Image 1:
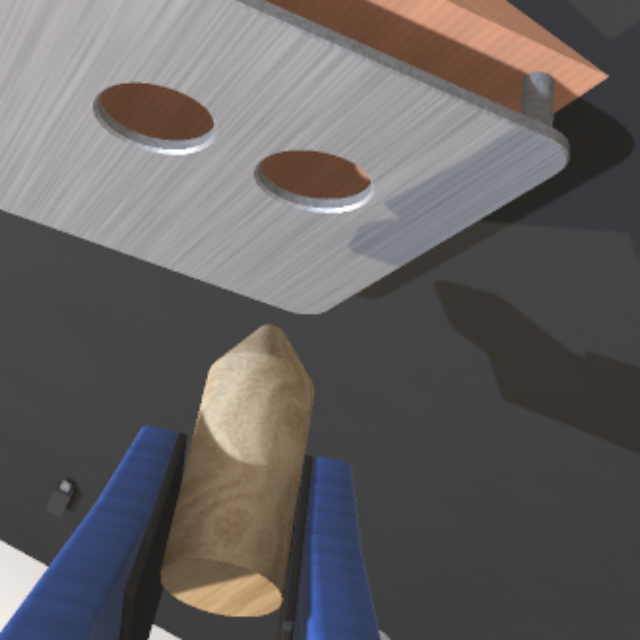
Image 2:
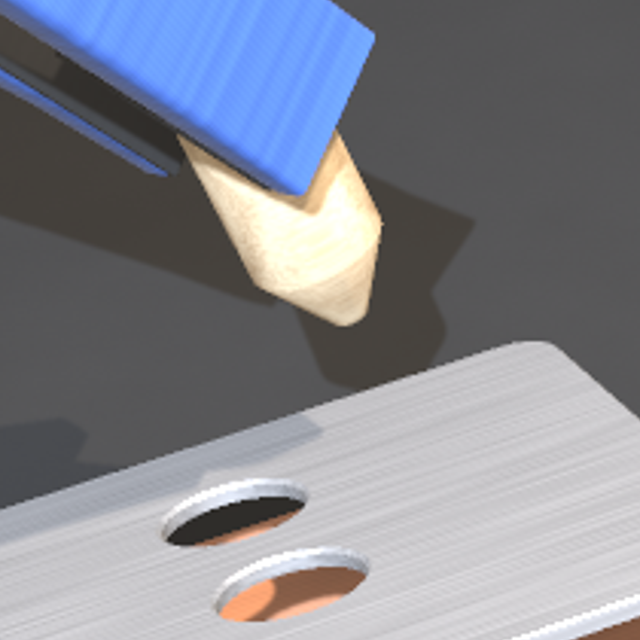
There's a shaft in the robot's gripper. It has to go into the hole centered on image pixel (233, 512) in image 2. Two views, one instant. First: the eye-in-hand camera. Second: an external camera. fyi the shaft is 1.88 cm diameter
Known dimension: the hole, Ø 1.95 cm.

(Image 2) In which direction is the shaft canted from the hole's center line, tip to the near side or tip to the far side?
Far side
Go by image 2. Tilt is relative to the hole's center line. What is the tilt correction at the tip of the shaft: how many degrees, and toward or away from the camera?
9° toward the camera
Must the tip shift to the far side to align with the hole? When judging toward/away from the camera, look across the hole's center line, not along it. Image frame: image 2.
No
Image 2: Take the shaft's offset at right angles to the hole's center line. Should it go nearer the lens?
Yes
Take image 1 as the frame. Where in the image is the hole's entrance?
x=313, y=182
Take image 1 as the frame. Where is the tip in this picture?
x=271, y=333
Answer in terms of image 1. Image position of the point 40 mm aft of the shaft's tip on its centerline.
x=230, y=539
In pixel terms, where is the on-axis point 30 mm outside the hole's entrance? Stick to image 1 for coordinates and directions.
x=286, y=346
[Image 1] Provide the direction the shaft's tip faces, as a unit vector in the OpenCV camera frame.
[0.19, -0.70, 0.69]
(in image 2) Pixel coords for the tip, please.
x=350, y=315
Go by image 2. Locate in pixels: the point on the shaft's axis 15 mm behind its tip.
x=304, y=225
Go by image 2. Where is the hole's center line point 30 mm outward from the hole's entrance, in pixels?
x=178, y=303
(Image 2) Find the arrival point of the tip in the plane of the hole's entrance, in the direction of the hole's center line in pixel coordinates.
x=382, y=443
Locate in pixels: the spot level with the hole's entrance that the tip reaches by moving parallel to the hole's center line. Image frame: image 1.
x=287, y=241
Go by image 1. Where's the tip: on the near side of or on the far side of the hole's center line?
Far side
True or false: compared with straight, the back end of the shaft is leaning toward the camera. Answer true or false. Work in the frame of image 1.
true
